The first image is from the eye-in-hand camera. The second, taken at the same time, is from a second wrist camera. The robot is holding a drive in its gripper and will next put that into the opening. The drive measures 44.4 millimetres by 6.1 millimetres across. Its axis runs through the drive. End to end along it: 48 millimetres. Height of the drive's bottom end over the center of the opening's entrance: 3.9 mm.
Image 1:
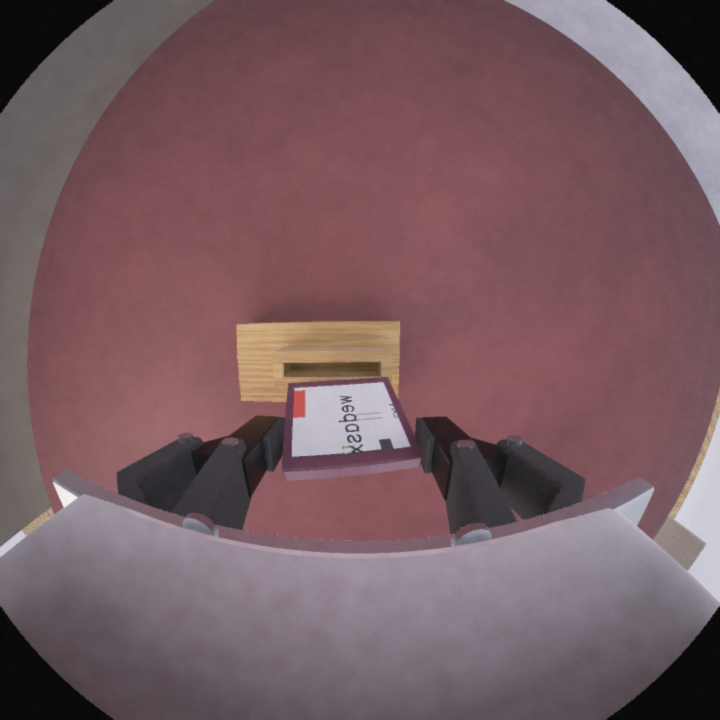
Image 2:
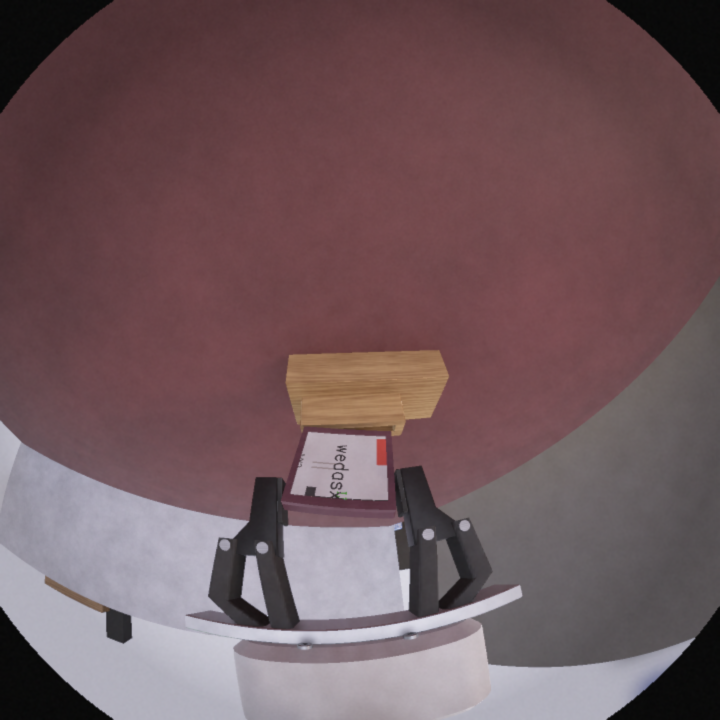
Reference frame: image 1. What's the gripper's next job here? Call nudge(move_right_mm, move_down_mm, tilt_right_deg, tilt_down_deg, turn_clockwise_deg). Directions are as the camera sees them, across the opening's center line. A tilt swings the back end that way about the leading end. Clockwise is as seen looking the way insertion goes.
nudge(-3.3, -6.1, -8, -21, 0)
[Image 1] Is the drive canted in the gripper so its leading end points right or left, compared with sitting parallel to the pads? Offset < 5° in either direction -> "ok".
Left
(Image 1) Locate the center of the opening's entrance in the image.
[331, 369]
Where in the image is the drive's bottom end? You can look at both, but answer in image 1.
[338, 384]
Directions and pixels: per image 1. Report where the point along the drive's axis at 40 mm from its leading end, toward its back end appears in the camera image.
[350, 451]
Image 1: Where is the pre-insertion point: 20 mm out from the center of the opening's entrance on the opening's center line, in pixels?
[327, 379]
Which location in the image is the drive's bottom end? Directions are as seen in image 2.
[347, 432]
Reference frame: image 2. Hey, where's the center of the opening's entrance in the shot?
[353, 431]
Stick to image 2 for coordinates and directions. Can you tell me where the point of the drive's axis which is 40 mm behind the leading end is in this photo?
[339, 496]
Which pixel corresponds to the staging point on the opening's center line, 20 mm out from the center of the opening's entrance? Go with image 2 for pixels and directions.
[355, 465]
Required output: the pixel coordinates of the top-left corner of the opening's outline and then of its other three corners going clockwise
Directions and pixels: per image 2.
[310, 429], [395, 425], [393, 431], [312, 435]
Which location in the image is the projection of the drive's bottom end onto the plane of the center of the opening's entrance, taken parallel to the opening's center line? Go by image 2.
[347, 426]
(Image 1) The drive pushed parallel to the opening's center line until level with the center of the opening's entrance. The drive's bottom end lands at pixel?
[338, 382]
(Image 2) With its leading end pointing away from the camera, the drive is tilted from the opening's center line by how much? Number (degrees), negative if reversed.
21
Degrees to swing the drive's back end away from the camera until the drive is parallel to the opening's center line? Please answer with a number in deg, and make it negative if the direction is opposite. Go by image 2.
21
